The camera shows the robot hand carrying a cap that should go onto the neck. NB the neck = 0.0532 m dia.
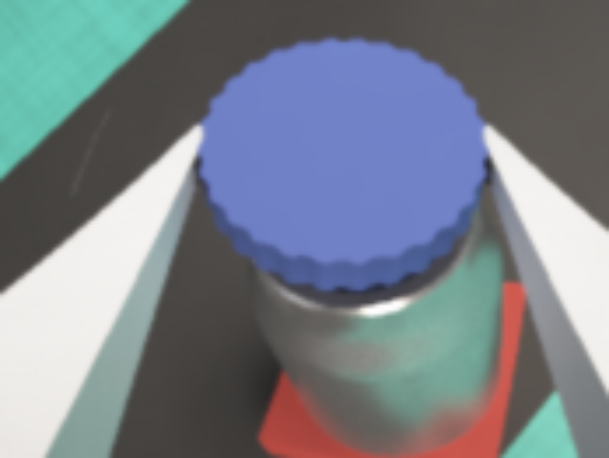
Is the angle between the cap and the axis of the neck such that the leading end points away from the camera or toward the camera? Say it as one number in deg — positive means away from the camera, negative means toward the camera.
2

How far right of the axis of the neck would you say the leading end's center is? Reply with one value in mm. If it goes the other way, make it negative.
-2

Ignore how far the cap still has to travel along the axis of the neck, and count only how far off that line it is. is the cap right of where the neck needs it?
no

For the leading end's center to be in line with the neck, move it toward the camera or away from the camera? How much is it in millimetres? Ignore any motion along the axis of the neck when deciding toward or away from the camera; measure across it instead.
toward, 1 mm

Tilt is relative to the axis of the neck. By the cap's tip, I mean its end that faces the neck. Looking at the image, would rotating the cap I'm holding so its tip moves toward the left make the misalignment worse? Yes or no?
Yes

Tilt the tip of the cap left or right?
Right

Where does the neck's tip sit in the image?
[359, 210]

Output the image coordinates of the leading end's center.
[343, 170]

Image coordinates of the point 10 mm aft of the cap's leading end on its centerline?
[343, 142]

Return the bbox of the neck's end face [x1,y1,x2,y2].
[248, 124, 474, 308]

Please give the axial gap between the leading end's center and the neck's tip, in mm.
16 mm

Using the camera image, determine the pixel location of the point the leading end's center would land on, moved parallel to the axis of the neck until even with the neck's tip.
[352, 209]

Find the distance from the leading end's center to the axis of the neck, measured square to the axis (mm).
2 mm
